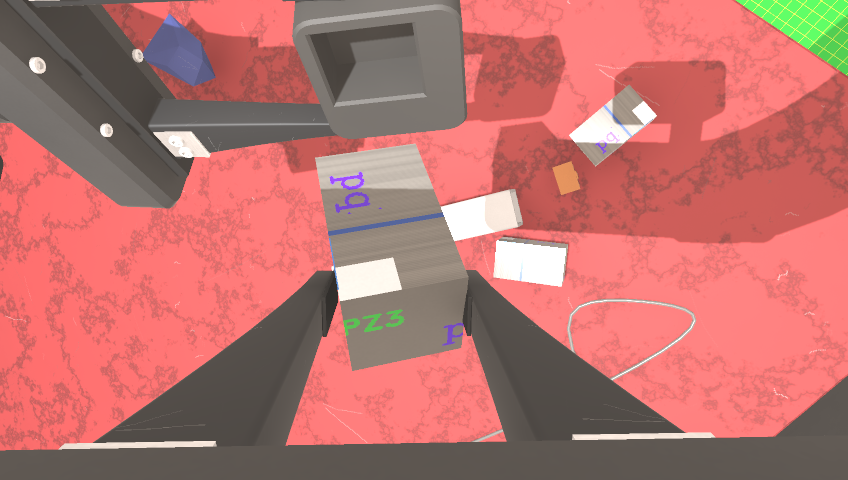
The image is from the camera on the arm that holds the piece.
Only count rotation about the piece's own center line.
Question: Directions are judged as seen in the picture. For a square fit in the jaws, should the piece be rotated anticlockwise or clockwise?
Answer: clockwise
